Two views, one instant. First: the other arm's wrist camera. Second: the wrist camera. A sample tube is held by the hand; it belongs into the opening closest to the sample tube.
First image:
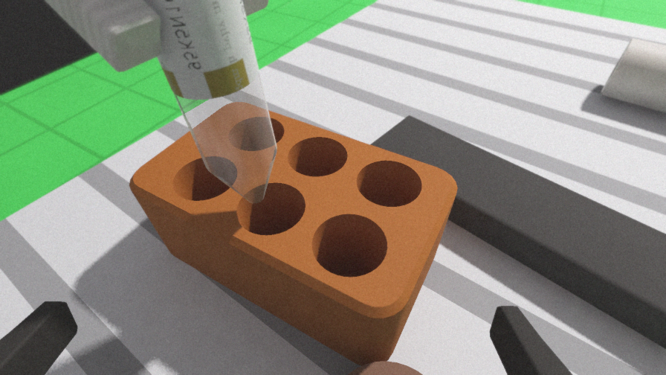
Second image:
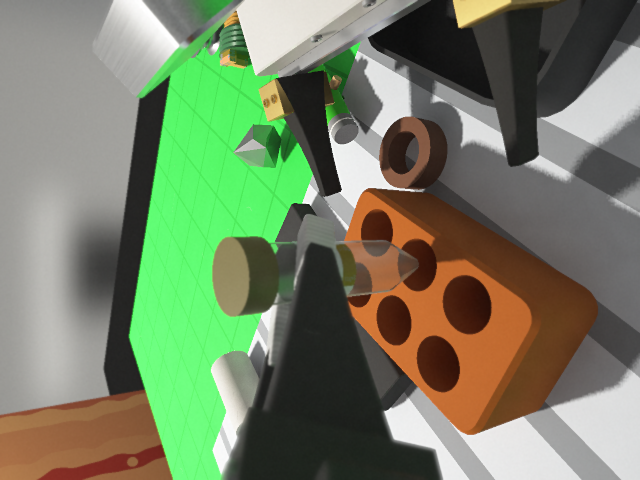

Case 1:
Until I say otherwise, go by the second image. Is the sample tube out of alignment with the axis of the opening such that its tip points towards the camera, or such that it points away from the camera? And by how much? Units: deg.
Away, 3°

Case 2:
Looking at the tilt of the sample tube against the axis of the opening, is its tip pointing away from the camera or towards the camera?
Away

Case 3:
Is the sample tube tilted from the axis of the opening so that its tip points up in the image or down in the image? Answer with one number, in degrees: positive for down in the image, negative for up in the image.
-1

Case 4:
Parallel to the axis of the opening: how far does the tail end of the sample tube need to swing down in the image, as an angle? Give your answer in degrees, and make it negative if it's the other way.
-1

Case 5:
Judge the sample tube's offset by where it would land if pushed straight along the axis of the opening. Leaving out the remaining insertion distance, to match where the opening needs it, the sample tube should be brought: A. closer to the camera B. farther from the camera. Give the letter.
B
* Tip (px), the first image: (256, 197)
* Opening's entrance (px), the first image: (271, 207)
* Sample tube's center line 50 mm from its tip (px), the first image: (198, 25)
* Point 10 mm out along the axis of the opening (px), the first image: (266, 184)
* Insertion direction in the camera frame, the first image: [0.02, 0.69, 0.72]
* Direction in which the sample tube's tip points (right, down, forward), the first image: [0.08, 0.70, 0.71]
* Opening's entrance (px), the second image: (416, 264)
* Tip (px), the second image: (414, 264)
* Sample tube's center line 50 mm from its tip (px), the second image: (311, 271)
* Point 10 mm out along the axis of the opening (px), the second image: (398, 265)
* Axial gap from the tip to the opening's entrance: 0.52 cm
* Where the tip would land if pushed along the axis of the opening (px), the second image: (423, 263)
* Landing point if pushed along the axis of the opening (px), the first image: (259, 208)

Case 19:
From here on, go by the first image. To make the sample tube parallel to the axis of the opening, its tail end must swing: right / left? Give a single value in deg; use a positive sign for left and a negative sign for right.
-3
